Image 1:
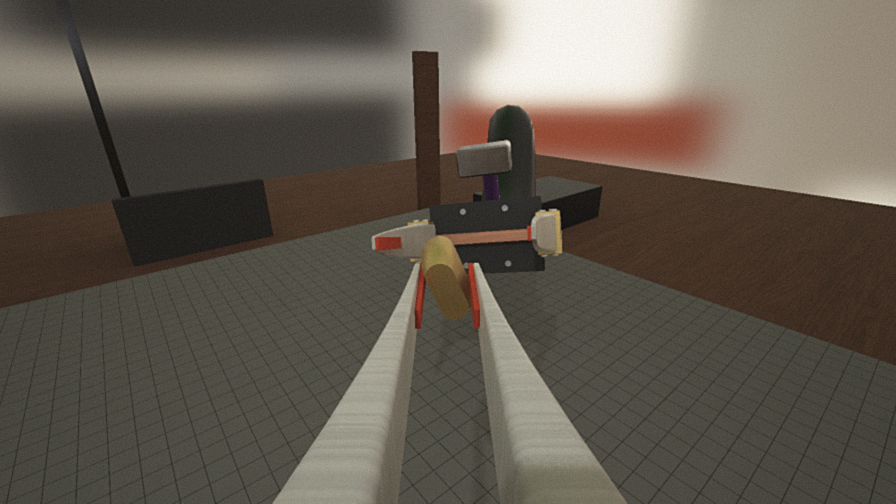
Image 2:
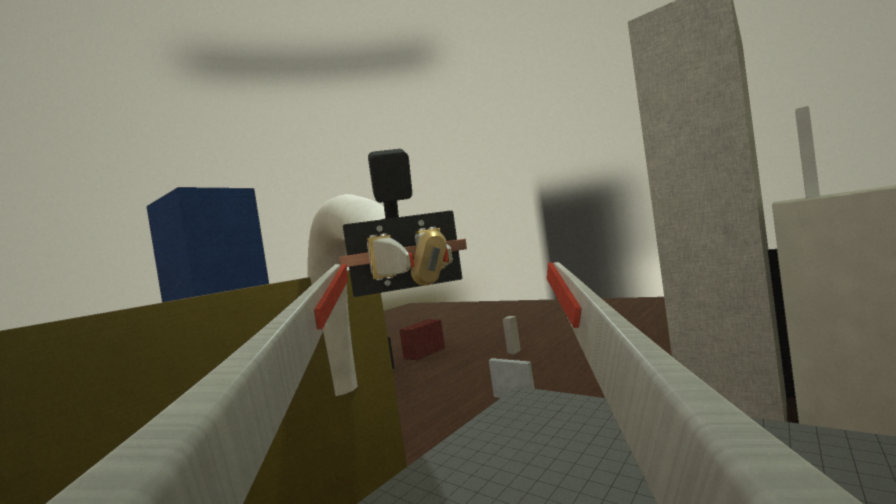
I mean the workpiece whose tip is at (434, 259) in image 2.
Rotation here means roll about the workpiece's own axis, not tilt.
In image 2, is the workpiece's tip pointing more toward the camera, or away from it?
toward
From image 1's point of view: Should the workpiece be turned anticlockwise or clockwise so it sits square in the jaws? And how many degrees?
clockwise, 23°
